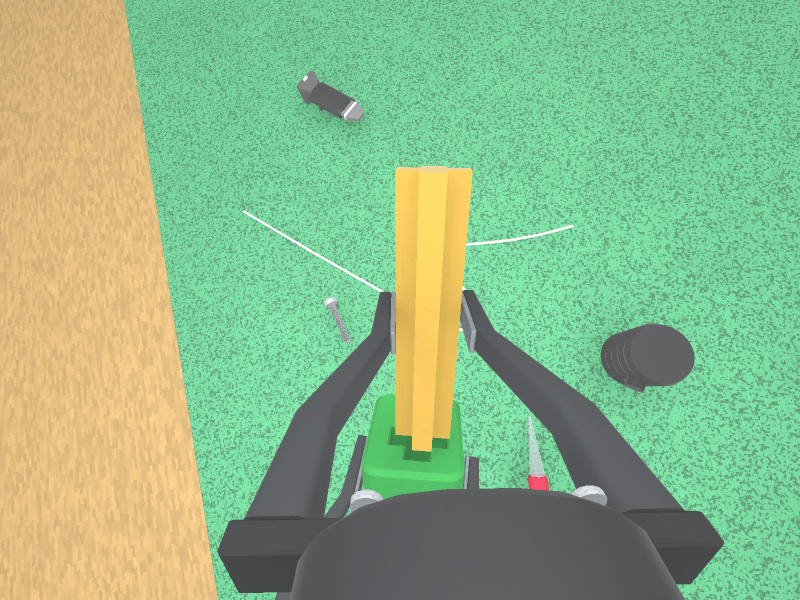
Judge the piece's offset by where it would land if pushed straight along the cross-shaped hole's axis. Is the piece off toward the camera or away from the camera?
toward the camera
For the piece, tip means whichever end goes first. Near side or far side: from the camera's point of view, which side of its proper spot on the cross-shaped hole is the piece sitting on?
Near side
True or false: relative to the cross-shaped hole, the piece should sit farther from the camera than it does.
True
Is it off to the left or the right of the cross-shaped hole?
right
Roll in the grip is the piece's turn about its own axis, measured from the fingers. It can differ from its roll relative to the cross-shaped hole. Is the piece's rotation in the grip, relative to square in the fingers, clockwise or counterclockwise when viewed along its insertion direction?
Clockwise
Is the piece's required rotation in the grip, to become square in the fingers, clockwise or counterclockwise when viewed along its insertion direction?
Counterclockwise
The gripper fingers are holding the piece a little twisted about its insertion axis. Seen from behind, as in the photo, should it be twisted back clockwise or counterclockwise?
Counterclockwise
